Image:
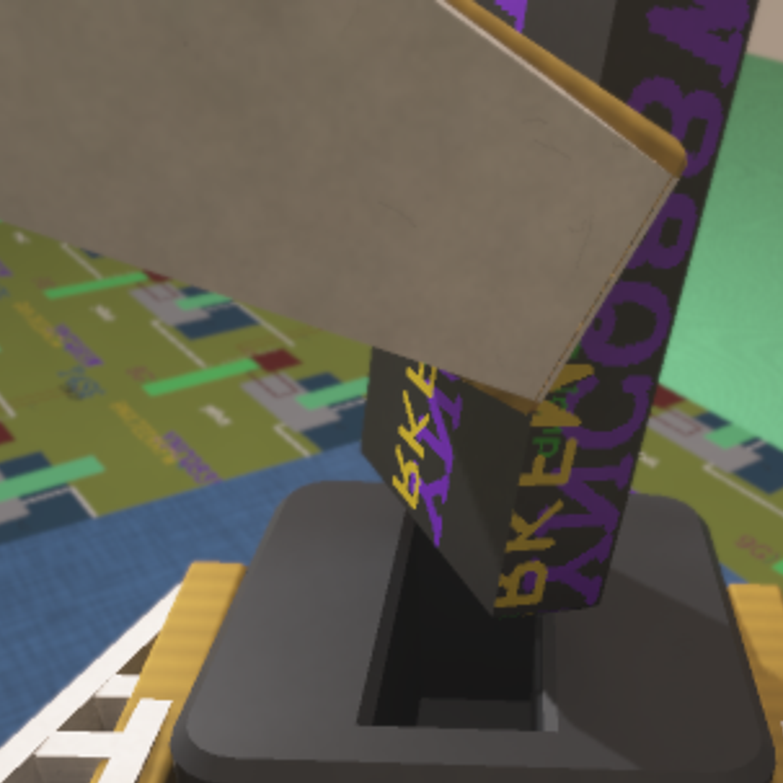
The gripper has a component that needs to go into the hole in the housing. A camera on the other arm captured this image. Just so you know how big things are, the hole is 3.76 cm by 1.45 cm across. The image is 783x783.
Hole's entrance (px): (470, 597)
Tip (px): (467, 529)
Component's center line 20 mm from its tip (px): (501, 339)
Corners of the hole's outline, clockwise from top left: (416, 505), (541, 511), (544, 722), (371, 716)
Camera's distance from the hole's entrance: 9.9 cm
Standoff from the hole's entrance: 4.0 mm
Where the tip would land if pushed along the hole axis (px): (467, 562)
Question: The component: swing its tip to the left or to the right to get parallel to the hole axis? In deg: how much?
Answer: Right, 8 degrees
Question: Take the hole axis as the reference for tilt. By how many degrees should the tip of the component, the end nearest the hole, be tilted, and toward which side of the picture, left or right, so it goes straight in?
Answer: 8° to the right
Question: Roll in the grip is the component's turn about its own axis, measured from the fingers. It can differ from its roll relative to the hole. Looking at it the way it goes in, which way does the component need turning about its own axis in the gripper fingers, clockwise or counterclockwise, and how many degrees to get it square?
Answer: 27° clockwise
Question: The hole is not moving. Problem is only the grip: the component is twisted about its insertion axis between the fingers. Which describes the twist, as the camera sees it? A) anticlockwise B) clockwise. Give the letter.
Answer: A
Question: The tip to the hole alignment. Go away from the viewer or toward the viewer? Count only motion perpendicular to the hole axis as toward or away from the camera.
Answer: Toward
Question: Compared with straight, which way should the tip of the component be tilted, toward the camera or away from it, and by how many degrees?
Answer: Away from the camera, 2°
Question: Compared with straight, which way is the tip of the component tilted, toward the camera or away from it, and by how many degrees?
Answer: Toward the camera, 2°
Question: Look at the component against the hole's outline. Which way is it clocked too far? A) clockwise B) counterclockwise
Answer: B
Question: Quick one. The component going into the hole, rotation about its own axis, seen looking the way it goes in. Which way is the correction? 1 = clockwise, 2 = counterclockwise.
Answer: 1
